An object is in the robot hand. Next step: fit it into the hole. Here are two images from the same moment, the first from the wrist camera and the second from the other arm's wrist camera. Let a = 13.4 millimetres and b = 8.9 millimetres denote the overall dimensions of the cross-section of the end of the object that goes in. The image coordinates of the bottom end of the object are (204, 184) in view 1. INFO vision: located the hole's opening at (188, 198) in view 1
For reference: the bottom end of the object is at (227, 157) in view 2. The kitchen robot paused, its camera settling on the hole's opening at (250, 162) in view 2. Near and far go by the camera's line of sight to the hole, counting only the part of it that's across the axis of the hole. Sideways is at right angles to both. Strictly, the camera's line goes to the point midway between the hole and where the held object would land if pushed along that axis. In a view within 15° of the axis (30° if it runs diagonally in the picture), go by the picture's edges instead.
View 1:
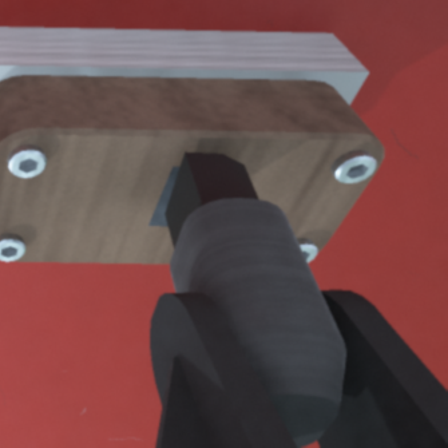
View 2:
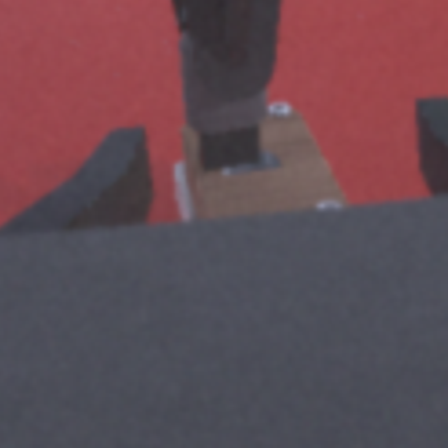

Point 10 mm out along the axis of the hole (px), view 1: (211, 246)
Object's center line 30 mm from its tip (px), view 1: (265, 360)
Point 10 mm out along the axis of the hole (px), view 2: (248, 124)
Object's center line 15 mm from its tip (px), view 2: (225, 104)
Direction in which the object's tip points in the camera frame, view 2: [0.04, 0.83, 0.55]
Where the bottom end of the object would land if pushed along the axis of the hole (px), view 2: (228, 165)
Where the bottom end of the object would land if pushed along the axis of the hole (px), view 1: (199, 174)
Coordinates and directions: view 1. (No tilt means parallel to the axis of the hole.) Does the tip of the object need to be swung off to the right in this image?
No.
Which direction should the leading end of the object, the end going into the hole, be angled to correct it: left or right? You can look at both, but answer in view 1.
left
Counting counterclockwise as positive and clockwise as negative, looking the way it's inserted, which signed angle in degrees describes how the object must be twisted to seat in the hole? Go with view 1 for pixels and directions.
-4°
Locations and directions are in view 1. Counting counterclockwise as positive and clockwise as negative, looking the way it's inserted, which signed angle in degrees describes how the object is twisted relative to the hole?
4°
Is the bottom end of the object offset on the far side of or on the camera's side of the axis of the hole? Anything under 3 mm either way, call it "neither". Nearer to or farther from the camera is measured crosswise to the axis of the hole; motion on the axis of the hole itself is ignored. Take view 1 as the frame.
Camera's side
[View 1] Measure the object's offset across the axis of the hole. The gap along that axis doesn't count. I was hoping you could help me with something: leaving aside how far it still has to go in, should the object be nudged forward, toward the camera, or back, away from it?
back
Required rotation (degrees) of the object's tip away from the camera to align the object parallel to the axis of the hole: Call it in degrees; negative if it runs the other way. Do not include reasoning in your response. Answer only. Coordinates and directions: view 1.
-4
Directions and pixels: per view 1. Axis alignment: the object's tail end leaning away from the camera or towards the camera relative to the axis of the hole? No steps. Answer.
Towards
